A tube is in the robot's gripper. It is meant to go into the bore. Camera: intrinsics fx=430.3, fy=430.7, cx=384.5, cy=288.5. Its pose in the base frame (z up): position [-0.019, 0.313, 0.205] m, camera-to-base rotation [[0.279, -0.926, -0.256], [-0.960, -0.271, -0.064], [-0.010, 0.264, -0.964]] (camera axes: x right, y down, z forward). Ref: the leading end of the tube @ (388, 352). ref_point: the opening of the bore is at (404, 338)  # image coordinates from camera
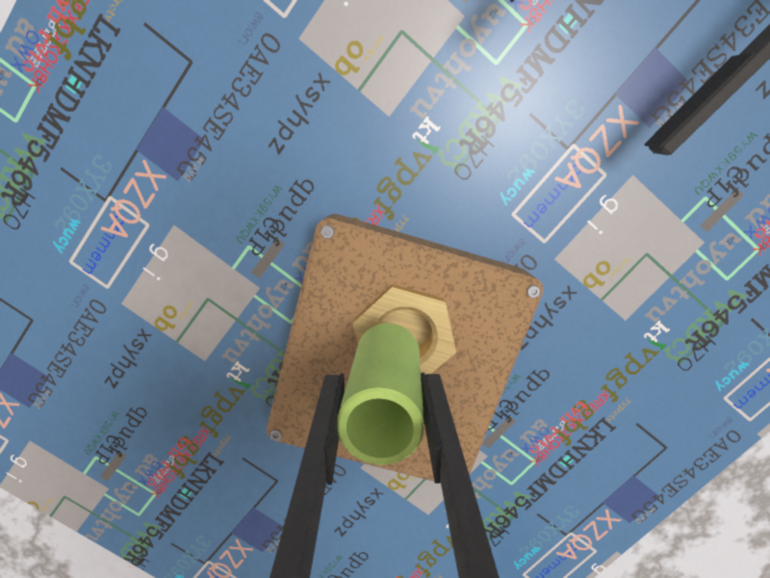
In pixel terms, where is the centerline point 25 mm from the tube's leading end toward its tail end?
(385, 381)
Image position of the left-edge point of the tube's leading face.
(357, 352)
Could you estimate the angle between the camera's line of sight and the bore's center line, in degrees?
22
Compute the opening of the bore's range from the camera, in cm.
19.0 cm
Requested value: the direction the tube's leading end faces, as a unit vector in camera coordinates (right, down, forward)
[0.05, -0.26, 0.96]
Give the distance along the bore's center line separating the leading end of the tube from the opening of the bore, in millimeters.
17.6
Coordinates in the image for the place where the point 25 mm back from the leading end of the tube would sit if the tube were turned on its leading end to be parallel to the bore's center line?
(388, 381)
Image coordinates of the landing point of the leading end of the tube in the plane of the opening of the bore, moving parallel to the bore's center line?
(388, 335)
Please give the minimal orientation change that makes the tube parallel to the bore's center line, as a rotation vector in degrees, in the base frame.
[2, 1, 0]
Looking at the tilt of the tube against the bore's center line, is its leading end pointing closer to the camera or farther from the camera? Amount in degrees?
0°
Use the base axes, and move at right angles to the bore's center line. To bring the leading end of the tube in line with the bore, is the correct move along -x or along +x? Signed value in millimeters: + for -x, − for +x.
-1.1
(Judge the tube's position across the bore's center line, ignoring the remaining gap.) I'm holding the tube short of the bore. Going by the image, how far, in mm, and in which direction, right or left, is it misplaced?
7.2 mm, left
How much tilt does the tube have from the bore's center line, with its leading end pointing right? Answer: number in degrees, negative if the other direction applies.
2
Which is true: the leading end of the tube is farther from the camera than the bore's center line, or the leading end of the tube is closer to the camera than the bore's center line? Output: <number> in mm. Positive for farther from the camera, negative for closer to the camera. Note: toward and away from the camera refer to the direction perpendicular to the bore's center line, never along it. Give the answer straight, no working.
-1.3
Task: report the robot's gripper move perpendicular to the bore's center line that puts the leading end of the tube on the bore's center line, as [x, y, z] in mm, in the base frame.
[1.1, -7.2, 0.0]
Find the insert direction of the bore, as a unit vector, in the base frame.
[0.00, 0.00, -1.00]
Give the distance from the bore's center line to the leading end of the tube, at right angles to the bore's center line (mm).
7.3
